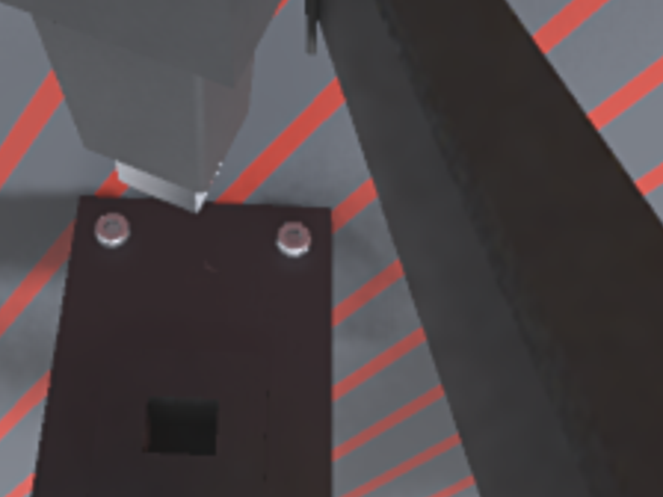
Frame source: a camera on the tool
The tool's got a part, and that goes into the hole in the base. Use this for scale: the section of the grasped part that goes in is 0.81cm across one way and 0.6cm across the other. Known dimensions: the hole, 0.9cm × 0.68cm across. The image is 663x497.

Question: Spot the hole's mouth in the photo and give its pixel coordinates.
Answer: (181, 425)
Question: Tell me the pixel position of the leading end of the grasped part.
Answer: (174, 180)
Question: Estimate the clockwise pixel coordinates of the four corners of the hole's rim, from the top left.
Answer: (148, 395), (219, 399), (215, 456), (142, 452)
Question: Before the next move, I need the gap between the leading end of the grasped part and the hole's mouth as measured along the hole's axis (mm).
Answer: 51.6
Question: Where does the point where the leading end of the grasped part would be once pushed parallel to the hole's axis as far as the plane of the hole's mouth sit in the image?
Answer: (182, 391)
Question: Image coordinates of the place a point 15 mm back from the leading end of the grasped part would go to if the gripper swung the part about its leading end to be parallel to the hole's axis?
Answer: (170, 89)
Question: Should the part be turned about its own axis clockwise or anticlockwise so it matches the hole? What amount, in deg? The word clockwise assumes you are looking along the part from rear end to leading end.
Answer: 22° anticlockwise
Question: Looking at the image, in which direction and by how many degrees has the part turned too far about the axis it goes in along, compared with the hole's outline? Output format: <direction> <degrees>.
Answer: clockwise 22
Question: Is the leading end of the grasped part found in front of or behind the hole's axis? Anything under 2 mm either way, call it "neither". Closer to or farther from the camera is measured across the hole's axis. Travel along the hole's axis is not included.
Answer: Behind
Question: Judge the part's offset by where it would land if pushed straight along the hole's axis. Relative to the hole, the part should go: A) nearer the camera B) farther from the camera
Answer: A
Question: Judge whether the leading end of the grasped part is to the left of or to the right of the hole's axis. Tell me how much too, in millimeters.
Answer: 0.4 mm right
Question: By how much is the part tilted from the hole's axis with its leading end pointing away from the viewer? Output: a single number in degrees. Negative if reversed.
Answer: 1
